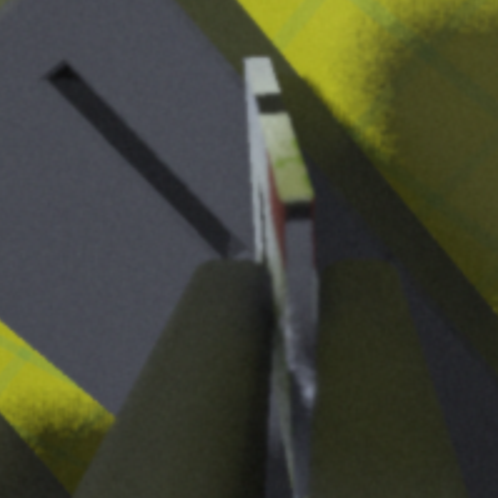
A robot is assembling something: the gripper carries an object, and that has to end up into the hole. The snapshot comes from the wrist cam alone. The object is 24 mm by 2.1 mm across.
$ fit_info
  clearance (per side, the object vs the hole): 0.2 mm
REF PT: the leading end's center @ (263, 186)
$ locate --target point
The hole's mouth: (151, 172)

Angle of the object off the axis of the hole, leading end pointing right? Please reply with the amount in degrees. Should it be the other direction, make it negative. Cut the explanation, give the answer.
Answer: -6
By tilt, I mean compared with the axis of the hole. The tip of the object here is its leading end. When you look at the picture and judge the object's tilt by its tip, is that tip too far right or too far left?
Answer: The tip is too far left.
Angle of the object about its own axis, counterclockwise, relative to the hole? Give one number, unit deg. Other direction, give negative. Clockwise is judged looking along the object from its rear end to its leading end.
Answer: -37
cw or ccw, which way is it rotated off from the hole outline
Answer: cw
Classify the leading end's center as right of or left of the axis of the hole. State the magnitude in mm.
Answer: 10 mm right
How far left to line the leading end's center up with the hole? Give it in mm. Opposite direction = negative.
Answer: +10
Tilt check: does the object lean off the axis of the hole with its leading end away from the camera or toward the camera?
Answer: Away
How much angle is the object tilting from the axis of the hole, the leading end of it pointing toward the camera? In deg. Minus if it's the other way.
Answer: -10
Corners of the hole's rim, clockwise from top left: (45, 82), (65, 66), (245, 252), (226, 265)
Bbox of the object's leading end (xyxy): [244, 56, 280, 301]
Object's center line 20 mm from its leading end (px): (285, 283)
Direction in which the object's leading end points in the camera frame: [-0.15, -0.51, 0.85]
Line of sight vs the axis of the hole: 31°
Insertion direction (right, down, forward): [0.00, -0.64, 0.77]
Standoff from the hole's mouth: 2 mm
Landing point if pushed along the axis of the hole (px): (264, 175)
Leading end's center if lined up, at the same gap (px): (148, 182)
